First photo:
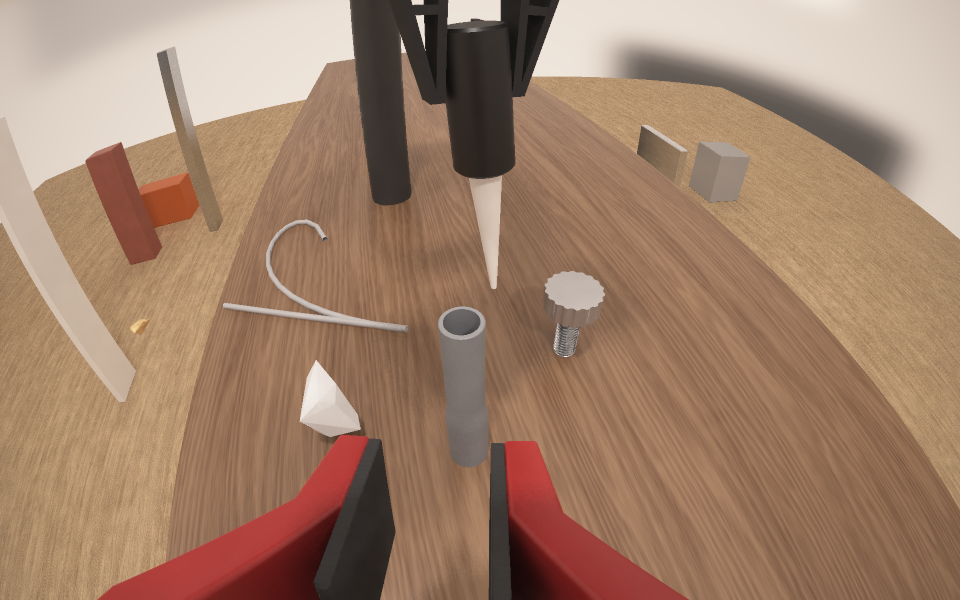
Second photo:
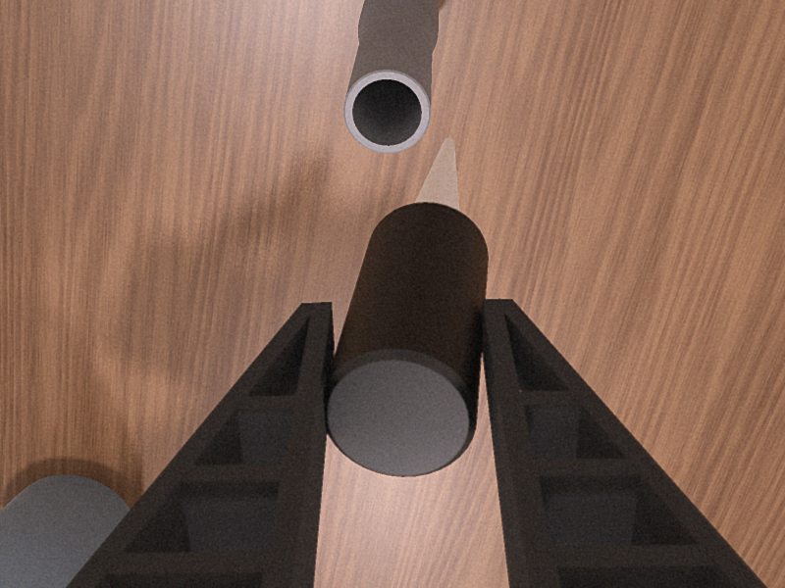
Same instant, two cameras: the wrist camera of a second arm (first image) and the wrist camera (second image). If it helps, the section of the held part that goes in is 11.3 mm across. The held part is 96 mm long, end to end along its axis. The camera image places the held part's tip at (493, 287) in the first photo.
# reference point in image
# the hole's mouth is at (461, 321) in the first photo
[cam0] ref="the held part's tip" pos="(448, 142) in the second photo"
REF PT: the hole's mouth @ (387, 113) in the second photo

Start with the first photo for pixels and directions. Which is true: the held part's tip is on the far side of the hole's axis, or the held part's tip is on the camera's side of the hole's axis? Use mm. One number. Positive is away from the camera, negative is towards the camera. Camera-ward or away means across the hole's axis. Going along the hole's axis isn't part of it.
+4.1
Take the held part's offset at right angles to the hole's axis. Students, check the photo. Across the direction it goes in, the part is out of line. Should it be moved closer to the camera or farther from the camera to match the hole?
Closer
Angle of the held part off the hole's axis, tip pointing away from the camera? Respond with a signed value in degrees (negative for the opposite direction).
+2
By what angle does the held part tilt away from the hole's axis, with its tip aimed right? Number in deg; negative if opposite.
+4
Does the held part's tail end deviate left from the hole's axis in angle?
Yes
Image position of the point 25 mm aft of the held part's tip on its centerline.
(489, 233)
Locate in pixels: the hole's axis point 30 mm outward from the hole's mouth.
(458, 260)
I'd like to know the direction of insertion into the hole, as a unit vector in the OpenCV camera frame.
[0.01, 0.75, 0.66]
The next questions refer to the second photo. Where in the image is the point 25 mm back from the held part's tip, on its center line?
(439, 191)
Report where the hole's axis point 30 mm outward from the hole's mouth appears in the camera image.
(379, 164)
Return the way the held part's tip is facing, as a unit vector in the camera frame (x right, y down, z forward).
[0.11, -0.49, 0.87]
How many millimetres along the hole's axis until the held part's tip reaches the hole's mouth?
14.3 mm
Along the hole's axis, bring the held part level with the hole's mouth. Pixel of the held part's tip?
(448, 119)
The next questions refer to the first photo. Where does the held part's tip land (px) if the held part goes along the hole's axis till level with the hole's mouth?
(493, 314)
